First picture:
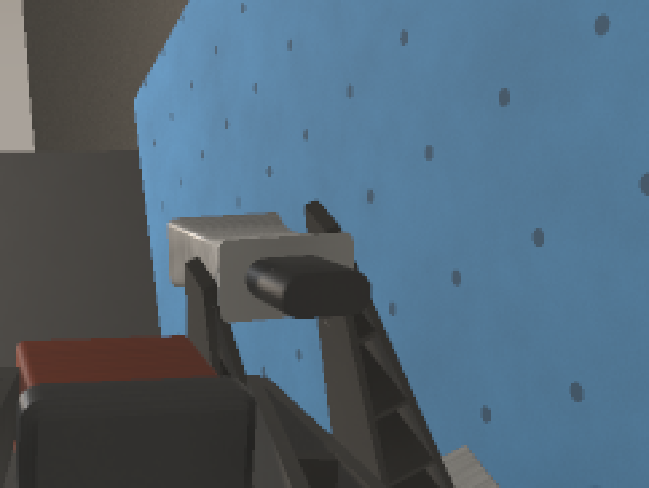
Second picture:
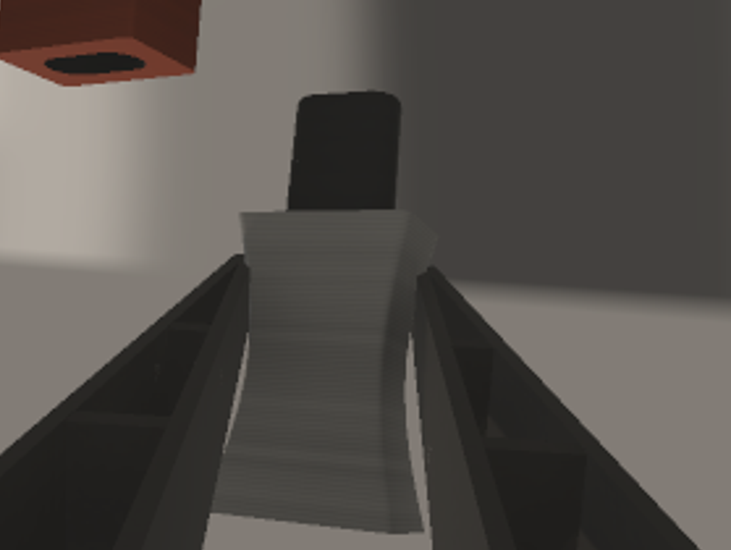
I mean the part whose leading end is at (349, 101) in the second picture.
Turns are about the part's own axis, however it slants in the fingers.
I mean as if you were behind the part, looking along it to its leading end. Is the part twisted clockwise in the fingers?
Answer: No
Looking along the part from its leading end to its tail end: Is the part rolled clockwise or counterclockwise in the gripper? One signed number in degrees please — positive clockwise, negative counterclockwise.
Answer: 22
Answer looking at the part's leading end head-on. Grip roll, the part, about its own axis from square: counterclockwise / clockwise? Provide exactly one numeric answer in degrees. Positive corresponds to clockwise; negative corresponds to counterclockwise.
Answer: 22
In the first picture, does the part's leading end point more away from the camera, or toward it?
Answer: Toward
